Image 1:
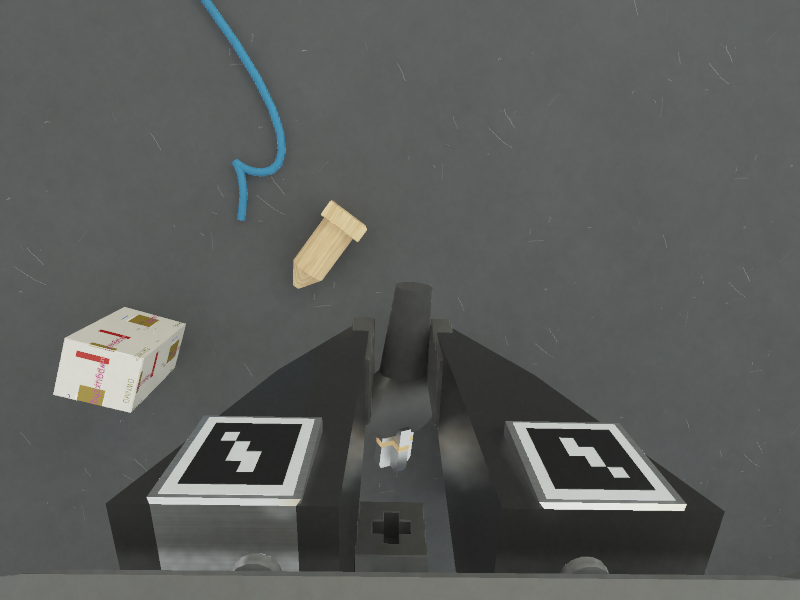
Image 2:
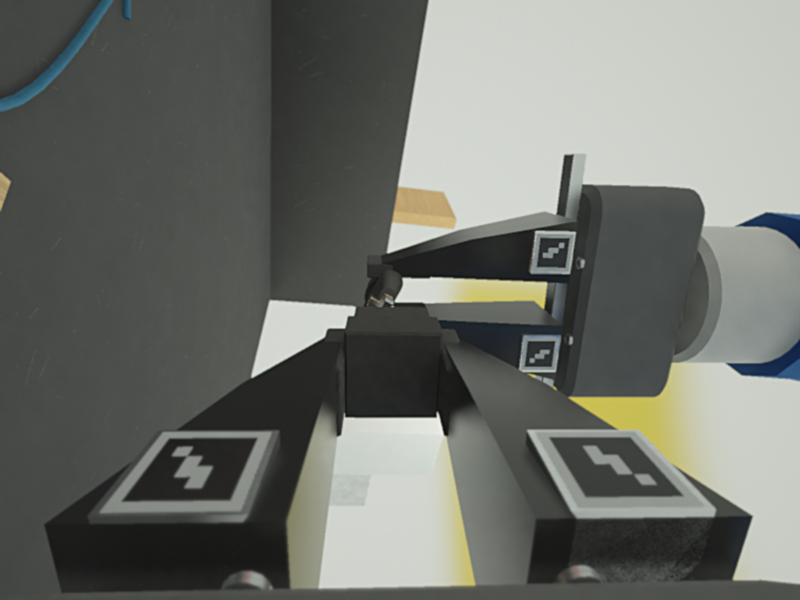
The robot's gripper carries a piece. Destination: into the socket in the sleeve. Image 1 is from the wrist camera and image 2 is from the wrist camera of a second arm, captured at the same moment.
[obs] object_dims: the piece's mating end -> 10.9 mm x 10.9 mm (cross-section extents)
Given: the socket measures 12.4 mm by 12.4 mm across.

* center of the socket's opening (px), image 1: [391, 526]
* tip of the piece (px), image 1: [391, 461]
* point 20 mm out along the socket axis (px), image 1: [393, 476]
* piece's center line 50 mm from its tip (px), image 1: [411, 310]
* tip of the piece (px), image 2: [382, 313]
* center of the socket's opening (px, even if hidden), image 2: [390, 339]
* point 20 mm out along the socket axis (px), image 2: [389, 318]
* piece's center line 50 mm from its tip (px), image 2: [378, 287]
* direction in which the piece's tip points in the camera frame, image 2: [0.08, 0.22, -0.97]
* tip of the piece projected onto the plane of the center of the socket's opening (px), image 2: [382, 338]
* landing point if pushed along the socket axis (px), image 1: [390, 520]

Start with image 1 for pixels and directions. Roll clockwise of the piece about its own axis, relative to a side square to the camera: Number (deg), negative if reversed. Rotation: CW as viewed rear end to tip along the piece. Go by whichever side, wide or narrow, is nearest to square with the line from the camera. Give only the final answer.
-33

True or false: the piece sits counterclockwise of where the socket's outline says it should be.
True.

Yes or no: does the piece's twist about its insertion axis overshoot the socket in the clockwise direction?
No

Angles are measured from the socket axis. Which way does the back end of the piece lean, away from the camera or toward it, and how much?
Away from the camera, 2 degrees.

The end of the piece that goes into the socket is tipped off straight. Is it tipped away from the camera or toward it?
toward

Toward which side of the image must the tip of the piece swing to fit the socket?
Right

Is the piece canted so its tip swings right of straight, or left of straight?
Left

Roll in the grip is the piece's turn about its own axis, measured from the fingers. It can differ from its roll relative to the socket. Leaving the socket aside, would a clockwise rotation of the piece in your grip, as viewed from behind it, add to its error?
No

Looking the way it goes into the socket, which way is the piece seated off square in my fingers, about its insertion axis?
Counterclockwise

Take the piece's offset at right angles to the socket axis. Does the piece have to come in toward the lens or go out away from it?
in

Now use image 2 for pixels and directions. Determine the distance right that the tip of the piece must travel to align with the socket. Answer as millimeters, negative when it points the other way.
2.4
